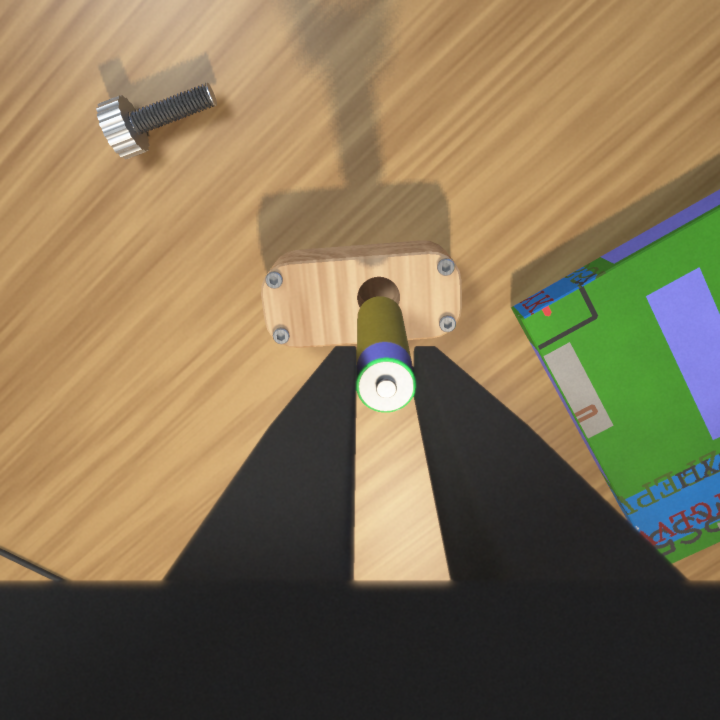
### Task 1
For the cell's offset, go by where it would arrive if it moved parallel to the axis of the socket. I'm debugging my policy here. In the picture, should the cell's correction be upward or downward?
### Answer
Upward

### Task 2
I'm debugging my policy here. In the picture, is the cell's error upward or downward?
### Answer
Downward

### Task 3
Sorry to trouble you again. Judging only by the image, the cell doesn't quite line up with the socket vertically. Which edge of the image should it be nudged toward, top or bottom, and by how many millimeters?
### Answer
Top, 1 mm

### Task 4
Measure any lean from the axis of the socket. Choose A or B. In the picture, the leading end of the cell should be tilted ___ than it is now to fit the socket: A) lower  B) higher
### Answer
A

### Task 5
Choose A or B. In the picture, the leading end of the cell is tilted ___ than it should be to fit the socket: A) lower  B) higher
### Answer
B

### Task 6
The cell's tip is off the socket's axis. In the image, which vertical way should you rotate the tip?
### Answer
Down
